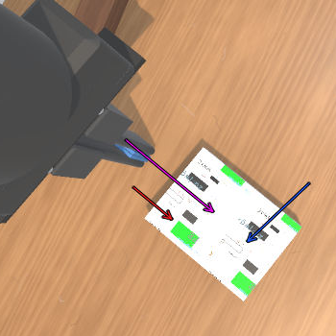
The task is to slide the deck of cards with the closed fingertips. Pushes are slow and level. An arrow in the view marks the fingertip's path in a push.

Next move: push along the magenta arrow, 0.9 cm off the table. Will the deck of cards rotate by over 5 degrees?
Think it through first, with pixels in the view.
The push goes from (126, 140) to (212, 211).
In the view, it goes mostly right.
The center of mass is at (224, 222).
The push's line passes through the center of mass.
Pushing right, through the center of mass, slides it with almost no turn.
Answer: No
